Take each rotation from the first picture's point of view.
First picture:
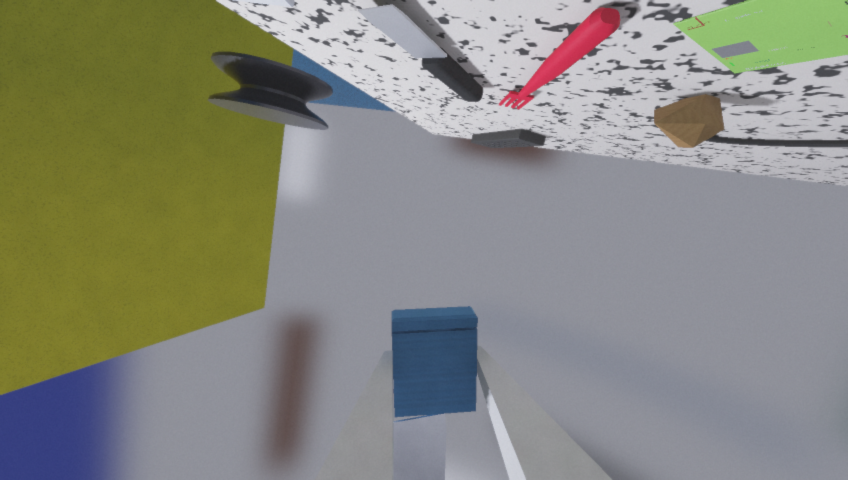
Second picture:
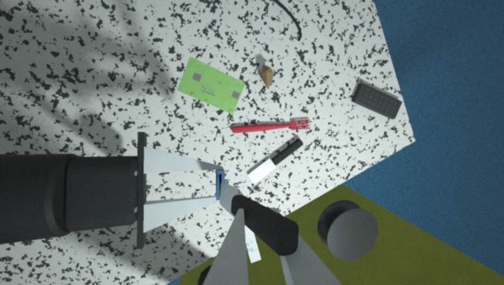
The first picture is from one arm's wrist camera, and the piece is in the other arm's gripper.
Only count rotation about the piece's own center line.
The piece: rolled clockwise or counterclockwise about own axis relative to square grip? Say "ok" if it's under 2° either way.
Counterclockwise
